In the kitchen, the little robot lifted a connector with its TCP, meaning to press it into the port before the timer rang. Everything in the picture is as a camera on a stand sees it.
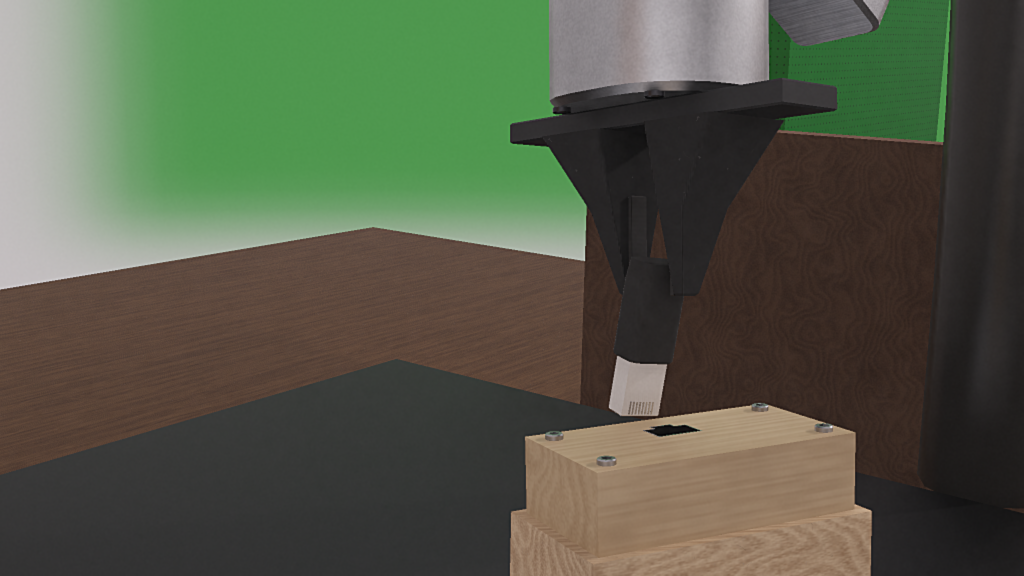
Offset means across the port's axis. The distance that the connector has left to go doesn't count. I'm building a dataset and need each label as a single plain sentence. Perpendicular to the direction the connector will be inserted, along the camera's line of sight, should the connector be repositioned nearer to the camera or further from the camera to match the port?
It should be repositioned nearer to the camera.
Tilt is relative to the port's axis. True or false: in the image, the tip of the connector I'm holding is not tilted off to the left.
False
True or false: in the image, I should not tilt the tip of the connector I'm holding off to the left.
True
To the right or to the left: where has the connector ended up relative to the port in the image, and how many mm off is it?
To the left, 10.2 mm
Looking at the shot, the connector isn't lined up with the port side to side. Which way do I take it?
Right
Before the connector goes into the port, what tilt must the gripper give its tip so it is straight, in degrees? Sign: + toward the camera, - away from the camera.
+2.1°
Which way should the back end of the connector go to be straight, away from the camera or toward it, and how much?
Away from the camera, 2.1 degrees.
